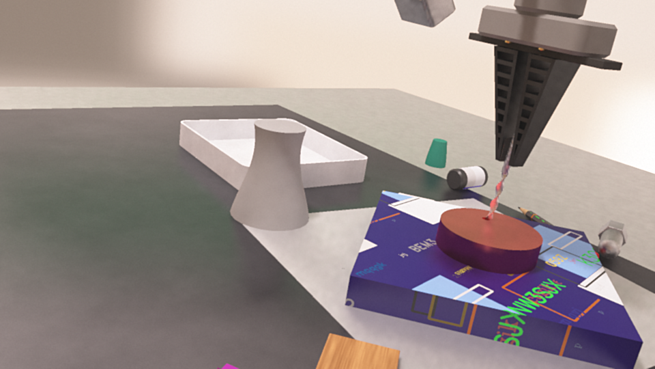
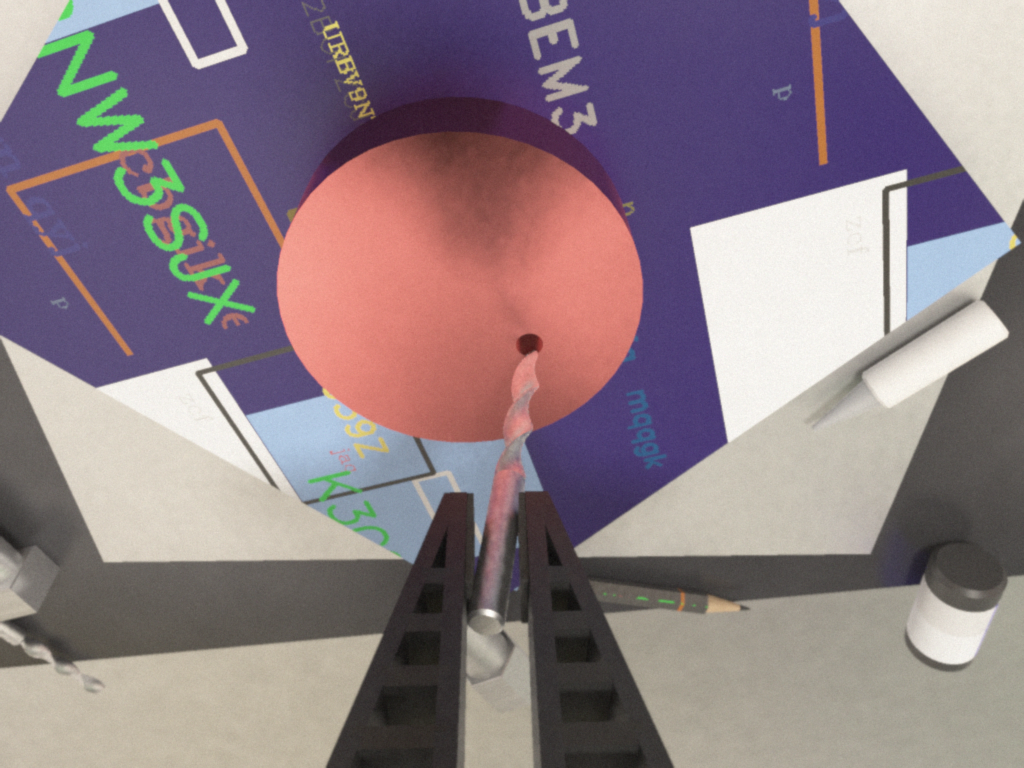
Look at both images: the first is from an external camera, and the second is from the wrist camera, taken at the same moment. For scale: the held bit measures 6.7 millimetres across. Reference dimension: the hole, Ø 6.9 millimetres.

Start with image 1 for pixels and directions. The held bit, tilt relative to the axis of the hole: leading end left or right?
left
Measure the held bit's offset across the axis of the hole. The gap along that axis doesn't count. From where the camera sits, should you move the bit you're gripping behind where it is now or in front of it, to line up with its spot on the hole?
In front
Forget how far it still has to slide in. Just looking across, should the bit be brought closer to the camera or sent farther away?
closer
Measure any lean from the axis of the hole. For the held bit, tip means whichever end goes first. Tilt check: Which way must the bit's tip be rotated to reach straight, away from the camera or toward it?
The tip must be rotated 7° toward the camera.
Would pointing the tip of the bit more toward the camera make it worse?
No
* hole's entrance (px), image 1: (485, 218)
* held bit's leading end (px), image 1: (489, 217)
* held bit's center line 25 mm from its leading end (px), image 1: (497, 193)
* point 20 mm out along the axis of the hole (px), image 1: (491, 197)
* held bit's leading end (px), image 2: (529, 360)
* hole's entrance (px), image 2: (529, 344)
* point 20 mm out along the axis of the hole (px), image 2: (533, 395)
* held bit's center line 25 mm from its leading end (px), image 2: (519, 420)
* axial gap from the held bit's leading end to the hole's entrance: 0.4 mm
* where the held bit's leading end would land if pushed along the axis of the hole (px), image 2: (529, 359)
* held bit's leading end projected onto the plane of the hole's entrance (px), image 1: (489, 218)
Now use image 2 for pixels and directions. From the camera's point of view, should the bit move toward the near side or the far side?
Toward the near side.
